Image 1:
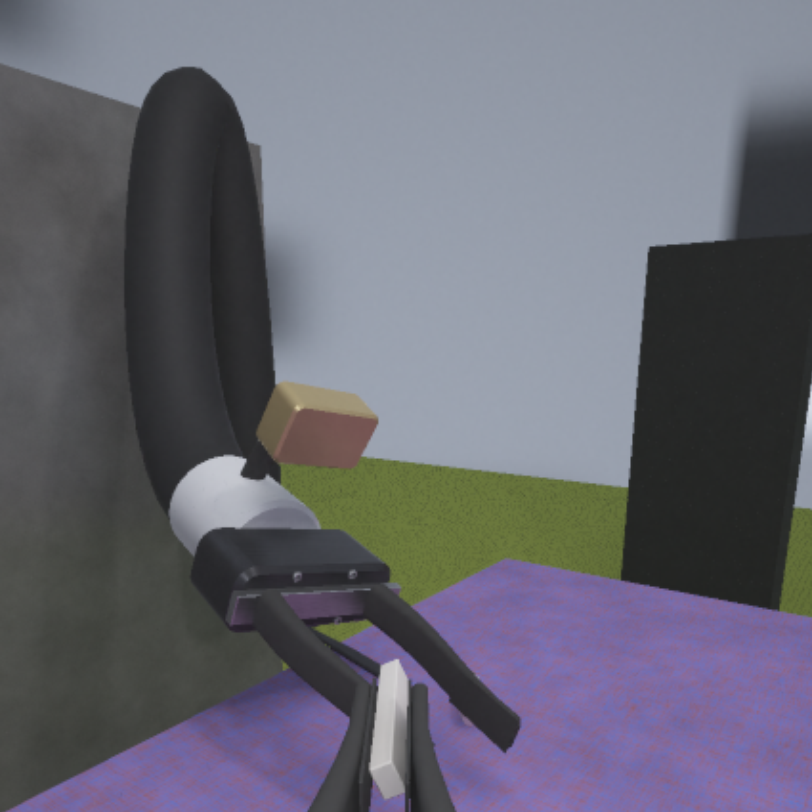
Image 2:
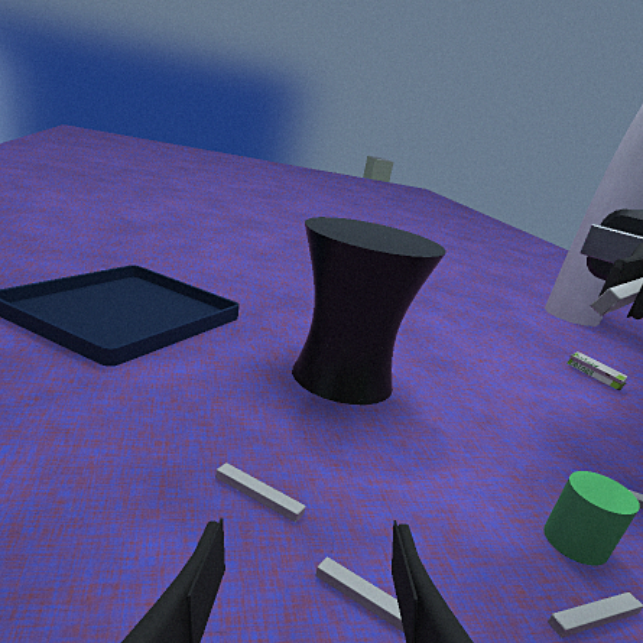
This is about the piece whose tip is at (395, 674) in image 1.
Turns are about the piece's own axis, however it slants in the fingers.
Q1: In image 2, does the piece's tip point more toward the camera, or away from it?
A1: Toward
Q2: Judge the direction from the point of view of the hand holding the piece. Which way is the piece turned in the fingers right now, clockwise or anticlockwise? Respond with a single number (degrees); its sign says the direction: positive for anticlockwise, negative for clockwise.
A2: +24
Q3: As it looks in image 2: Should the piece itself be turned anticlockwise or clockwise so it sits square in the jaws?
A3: Anticlockwise
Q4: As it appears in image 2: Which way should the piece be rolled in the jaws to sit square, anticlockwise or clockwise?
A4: Anticlockwise
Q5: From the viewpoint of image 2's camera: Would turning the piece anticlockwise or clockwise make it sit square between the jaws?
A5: Anticlockwise
